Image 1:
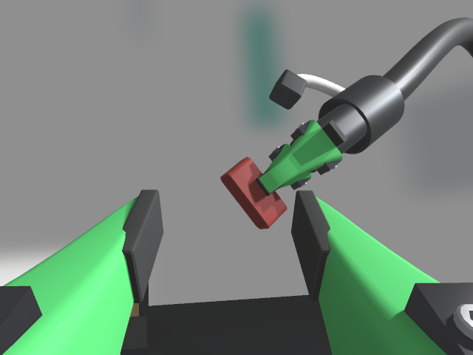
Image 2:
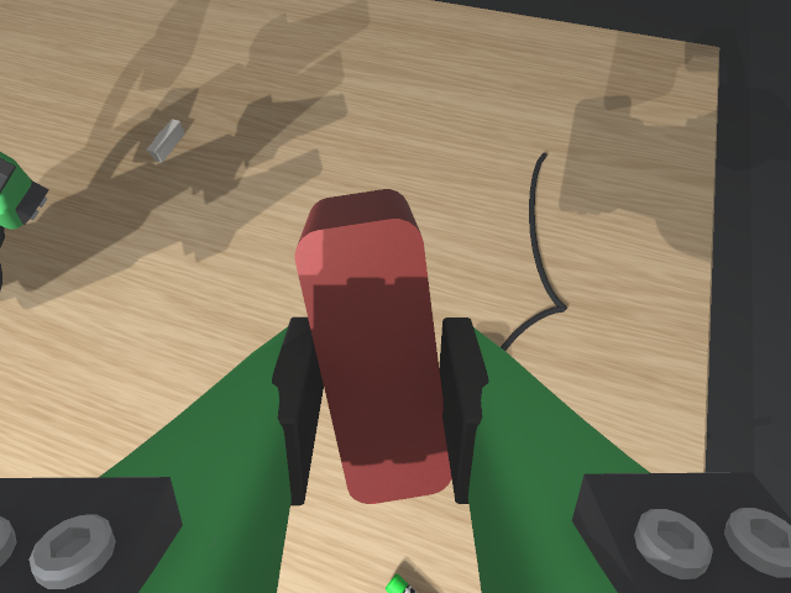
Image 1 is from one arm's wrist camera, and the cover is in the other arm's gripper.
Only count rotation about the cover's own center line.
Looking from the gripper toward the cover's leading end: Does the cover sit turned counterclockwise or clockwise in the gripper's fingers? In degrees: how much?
counterclockwise, 9°
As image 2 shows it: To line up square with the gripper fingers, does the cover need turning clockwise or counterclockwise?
clockwise
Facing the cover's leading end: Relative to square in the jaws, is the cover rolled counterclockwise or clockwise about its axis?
clockwise
